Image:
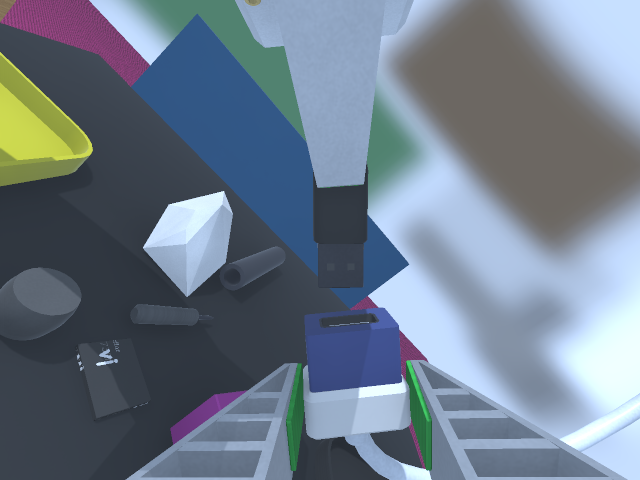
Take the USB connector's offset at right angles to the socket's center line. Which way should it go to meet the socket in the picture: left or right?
Right
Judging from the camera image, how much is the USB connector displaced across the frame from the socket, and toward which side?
1.5 mm toward the left
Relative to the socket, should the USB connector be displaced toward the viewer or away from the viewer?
Toward the viewer
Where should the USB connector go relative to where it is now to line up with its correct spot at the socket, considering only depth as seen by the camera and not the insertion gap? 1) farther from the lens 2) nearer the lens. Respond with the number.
2
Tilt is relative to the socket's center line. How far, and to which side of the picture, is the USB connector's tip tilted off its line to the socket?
4° to the left
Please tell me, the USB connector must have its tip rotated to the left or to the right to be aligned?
To the right.
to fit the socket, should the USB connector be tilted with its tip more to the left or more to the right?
right
